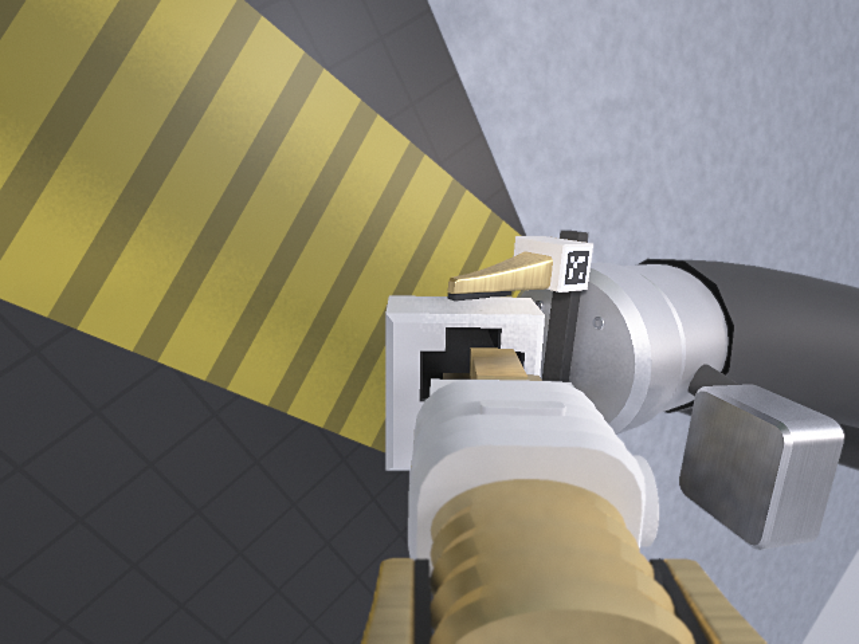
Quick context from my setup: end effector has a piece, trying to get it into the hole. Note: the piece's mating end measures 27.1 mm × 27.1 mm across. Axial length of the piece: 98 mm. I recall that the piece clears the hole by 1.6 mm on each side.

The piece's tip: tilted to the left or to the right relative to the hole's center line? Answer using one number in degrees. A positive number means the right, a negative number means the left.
1
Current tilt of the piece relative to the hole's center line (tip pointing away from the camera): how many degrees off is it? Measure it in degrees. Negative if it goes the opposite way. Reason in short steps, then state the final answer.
If it were straight, the piece would be seen about 24° from end-on
It's seen about 20° from end-on
Its back end leans 24 - 20 = 4° nearer to the camera, so its tip points further from the camera
Answer: 4
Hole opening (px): (471, 377)
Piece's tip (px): (489, 392)
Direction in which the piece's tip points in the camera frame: [0.01, -0.22, 0.98]
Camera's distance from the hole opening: 17.6 cm
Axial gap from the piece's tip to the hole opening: 13.0 mm
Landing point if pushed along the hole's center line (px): (484, 375)
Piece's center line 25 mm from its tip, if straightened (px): (502, 433)
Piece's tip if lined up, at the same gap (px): (476, 394)
